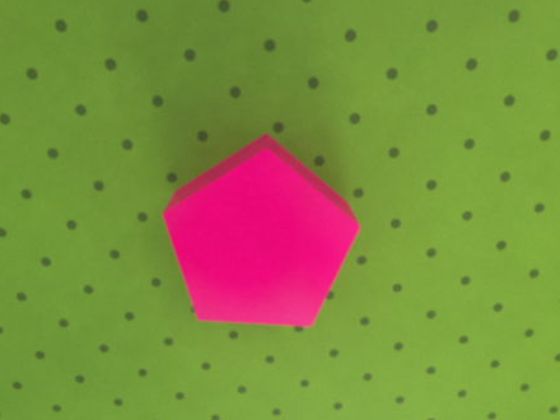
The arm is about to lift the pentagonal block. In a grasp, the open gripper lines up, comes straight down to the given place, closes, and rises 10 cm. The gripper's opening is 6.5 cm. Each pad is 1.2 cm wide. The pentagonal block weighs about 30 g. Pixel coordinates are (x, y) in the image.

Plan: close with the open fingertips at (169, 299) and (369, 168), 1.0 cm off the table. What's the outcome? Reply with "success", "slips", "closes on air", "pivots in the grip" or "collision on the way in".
success
